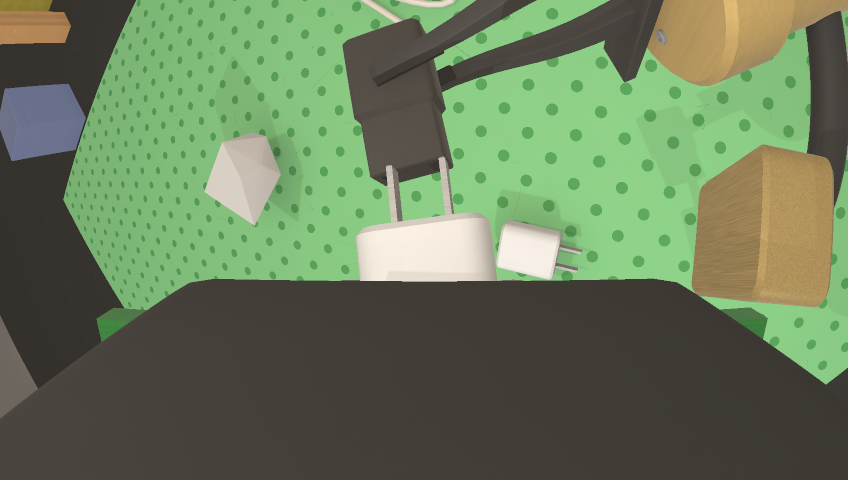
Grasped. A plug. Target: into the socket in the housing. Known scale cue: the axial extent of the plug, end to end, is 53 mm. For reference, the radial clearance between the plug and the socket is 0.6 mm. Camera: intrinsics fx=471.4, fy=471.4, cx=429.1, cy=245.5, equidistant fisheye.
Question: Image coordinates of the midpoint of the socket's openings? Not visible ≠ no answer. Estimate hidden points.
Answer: (413, 172)
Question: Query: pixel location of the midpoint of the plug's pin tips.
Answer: (417, 163)
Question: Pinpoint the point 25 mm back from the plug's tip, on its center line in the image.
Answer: (428, 266)
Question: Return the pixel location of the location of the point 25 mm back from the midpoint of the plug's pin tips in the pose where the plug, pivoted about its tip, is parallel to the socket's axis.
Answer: (438, 265)
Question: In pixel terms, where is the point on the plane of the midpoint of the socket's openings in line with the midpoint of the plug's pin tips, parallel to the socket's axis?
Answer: (416, 160)
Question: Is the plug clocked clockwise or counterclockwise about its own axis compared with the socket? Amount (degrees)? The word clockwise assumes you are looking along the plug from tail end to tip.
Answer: Clockwise, 5 degrees
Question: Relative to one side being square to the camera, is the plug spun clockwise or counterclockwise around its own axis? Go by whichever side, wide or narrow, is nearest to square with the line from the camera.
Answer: Counterclockwise
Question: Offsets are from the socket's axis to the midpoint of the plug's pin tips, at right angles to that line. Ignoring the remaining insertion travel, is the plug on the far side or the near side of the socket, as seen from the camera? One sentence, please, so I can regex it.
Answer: It is on the near side.
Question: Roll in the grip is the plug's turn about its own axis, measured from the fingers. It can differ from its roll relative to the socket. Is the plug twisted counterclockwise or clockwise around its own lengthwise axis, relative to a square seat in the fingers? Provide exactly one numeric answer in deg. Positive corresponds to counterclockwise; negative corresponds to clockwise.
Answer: 9
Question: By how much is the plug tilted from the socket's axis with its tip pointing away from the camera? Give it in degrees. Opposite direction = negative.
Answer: -1
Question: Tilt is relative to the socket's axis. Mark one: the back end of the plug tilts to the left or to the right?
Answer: left
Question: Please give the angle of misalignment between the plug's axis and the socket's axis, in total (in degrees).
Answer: 5 degrees
